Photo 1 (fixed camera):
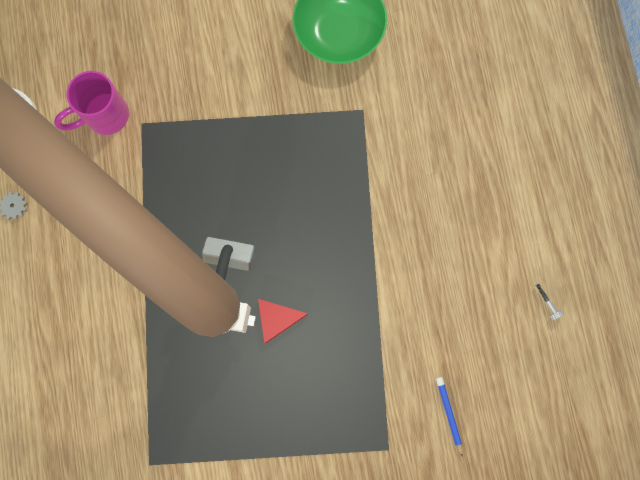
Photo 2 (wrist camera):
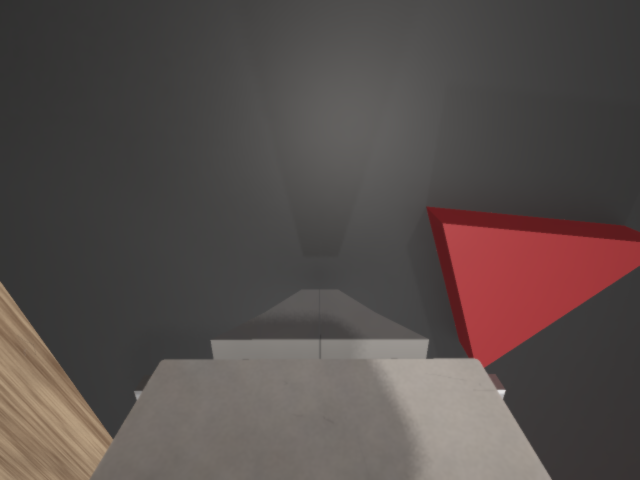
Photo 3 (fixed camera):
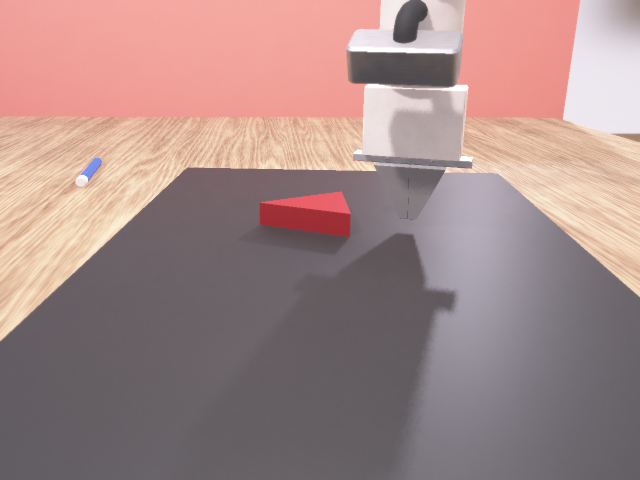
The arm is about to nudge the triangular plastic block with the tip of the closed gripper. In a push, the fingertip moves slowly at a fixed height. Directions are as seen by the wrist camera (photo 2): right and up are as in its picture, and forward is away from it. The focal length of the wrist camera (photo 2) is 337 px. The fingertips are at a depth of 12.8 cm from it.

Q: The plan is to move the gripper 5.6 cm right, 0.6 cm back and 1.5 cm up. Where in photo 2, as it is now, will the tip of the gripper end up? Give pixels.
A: [476, 263]

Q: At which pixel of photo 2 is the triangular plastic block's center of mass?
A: [513, 273]

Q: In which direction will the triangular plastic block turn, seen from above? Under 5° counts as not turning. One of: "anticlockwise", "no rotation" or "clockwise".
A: clockwise
